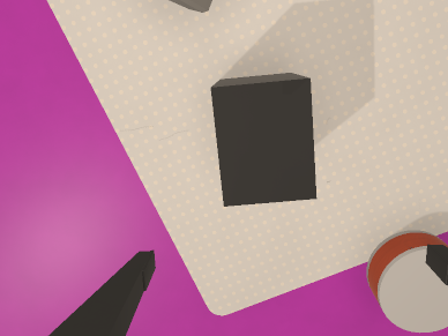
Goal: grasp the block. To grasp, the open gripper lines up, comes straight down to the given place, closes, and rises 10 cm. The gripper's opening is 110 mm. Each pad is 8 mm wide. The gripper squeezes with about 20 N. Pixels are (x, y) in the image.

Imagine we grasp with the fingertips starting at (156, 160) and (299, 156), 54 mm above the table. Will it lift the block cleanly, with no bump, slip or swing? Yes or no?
No
